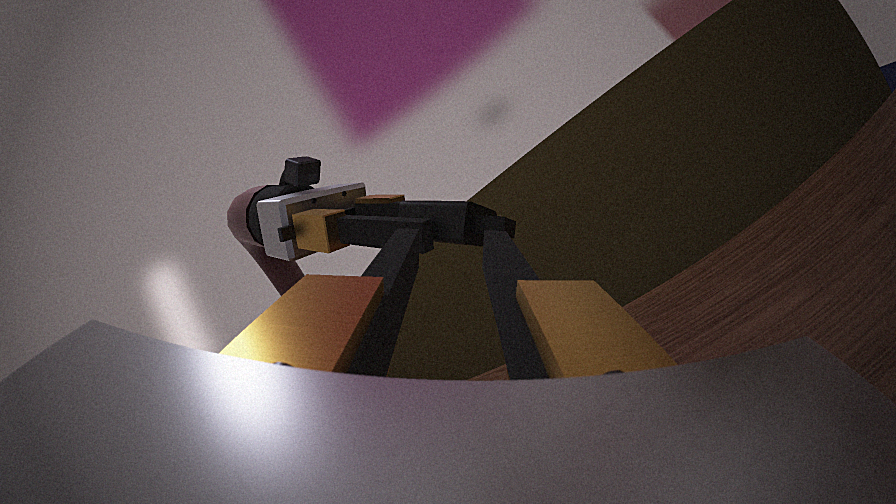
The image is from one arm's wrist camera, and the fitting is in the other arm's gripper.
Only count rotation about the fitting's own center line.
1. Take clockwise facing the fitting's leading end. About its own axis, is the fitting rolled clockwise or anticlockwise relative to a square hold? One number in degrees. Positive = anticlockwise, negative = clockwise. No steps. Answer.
-20

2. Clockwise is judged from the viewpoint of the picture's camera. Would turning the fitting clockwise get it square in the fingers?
no

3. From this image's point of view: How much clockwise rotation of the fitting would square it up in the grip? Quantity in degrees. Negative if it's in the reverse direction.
-20

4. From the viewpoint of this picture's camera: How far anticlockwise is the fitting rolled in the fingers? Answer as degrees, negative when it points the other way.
-20
